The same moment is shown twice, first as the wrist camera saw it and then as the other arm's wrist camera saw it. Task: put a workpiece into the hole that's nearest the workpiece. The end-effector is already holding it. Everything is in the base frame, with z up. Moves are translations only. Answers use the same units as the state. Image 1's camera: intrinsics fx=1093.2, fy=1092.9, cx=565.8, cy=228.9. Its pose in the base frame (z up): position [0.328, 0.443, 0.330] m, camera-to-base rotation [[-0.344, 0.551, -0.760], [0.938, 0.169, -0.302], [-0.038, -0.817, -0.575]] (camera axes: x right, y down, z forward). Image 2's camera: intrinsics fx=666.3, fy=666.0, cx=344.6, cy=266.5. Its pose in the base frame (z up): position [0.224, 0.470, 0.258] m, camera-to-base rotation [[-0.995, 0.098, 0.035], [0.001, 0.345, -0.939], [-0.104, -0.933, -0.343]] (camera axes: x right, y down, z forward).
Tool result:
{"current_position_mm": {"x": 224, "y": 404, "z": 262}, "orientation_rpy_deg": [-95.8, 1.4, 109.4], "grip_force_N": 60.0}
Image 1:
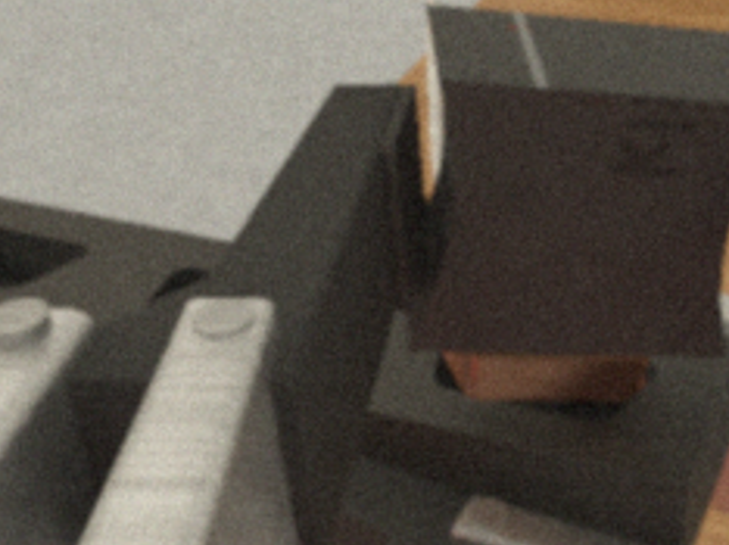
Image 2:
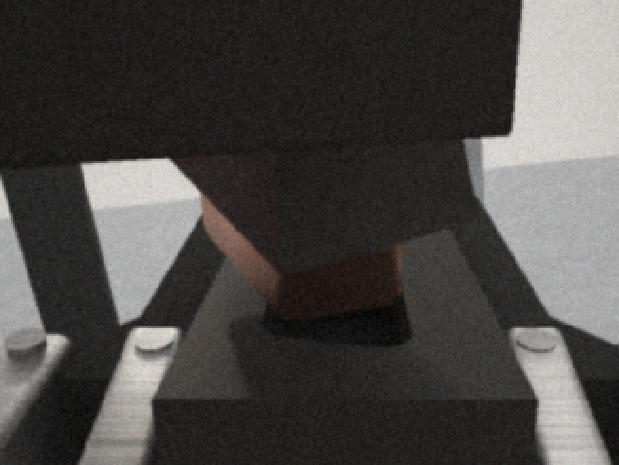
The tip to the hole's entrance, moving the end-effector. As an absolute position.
{"x": 219, "y": 401, "z": 257}
